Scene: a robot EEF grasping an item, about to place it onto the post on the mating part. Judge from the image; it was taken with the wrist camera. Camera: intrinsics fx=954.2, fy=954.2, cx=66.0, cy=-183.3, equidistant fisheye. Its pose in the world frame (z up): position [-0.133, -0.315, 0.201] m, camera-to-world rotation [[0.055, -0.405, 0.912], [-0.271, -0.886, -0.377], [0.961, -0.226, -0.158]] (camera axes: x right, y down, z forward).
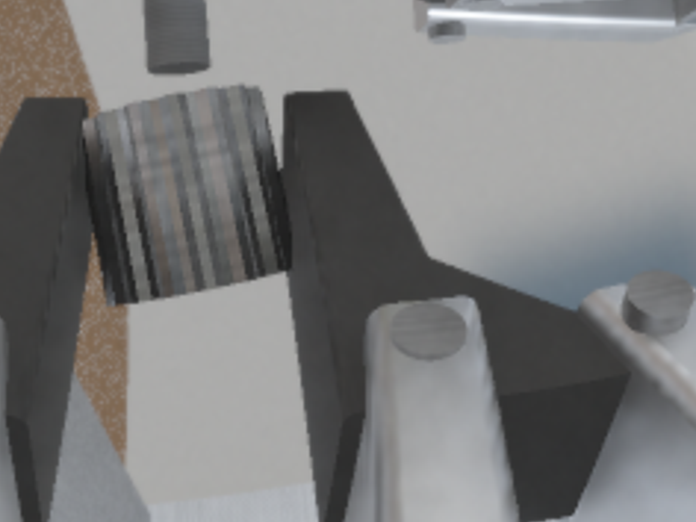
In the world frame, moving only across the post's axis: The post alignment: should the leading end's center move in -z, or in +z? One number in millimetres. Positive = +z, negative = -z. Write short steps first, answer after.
Move right ≈ 1.1 mm, along [0.00, -0.16, 0.99]
Move away from the camera ≈ -3.7 mm, along [0.64, -0.76, -0.13]
z: 1.1 × 0.99 + -3.7 × -0.13 = 1.6 mm
=> 1.6
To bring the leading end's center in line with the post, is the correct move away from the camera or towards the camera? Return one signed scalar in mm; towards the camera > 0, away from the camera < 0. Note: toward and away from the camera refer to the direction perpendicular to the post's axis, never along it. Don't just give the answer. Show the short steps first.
Leading end at (168, 111), post at (178, 69)
Gap along the axis ≈ 3.1 mm
Pushed straight on, it lands at (166, 77)
Its miss has a component of 7.8 px away from the camera
Scale that way ≈ 2.12 px/mm
Offset = 7.8 / 2.12 = 3.7 mm
=> 3.7
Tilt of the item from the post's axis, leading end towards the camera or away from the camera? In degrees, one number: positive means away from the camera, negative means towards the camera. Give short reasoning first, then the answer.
If it were straight, the item would be seen about 81° from end-on
It's seen about 81° from end-on
Its tail end leans 81 - 81 = 0°
=> 0
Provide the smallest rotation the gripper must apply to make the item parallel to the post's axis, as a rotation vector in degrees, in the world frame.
[5, -6, -1]
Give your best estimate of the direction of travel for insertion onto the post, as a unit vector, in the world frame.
[0.77, 0.63, 0.10]
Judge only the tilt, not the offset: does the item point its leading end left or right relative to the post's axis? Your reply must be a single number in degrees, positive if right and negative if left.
-8
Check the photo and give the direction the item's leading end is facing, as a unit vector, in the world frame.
[0.77, 0.64, -0.04]
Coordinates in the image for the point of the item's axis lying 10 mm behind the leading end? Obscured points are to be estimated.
(190, 218)
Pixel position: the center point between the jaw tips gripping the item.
(186, 163)
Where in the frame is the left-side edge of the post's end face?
(147, 71)
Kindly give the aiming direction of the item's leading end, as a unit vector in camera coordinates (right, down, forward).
[-0.17, -0.87, 0.47]
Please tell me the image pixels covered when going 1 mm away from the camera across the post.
2.2
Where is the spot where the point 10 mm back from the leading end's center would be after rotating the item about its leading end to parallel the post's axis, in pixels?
(175, 220)
